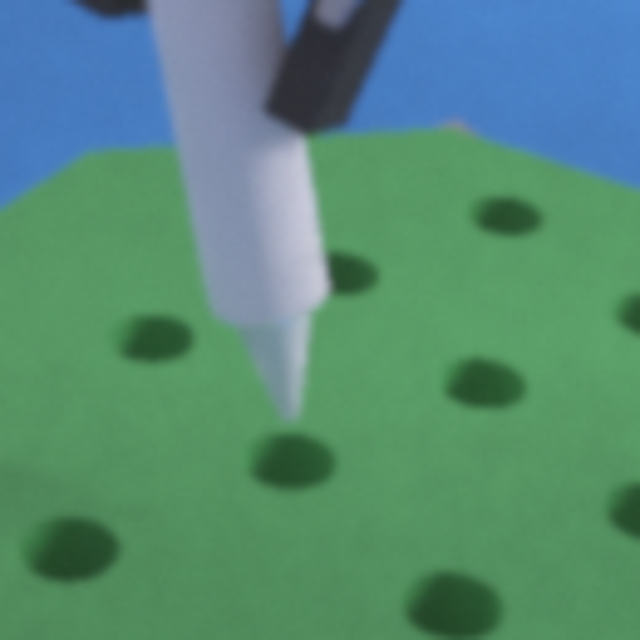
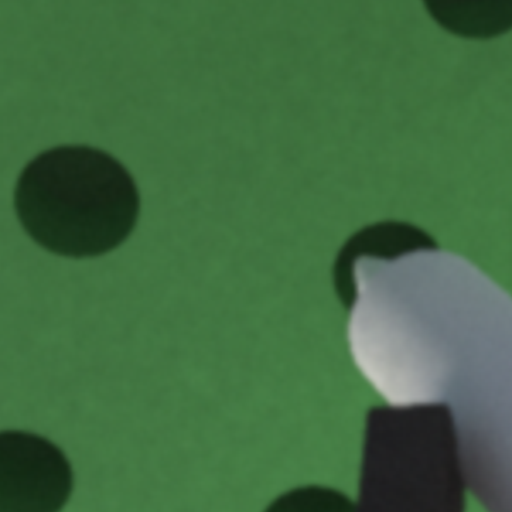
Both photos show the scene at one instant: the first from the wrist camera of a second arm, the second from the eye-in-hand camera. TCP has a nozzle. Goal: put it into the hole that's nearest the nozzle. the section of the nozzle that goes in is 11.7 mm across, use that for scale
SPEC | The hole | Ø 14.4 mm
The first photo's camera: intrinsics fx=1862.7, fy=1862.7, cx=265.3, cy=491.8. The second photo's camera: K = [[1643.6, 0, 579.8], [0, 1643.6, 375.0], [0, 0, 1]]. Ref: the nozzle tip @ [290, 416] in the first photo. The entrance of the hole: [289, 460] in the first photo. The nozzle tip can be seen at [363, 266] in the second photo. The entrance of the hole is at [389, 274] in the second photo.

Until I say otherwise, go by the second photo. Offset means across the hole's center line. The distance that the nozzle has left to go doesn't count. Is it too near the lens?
Yes
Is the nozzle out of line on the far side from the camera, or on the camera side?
On the camera side, 8.1 mm.
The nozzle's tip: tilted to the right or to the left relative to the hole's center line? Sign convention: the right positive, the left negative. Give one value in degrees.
-14
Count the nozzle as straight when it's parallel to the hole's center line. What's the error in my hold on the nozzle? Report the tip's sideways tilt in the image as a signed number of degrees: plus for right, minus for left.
-14°
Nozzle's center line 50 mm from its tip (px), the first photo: [230, 84]
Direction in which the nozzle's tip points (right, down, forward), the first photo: [0.16, 0.84, 0.52]
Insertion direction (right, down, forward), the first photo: [-0.05, 0.78, 0.63]
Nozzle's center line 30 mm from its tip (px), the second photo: [461, 360]
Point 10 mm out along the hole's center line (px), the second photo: [398, 305]
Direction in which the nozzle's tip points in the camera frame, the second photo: [-0.44, -0.37, 0.82]
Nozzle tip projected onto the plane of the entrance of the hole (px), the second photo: [352, 222]
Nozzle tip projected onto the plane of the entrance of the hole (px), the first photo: [284, 495]
